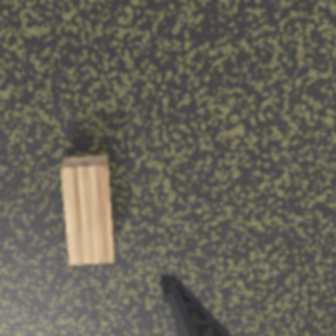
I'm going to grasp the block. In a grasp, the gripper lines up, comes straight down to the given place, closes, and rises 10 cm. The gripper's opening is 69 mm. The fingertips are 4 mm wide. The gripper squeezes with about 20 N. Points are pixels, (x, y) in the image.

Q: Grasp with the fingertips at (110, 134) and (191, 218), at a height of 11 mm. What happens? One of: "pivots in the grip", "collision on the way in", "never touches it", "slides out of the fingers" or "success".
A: never touches it
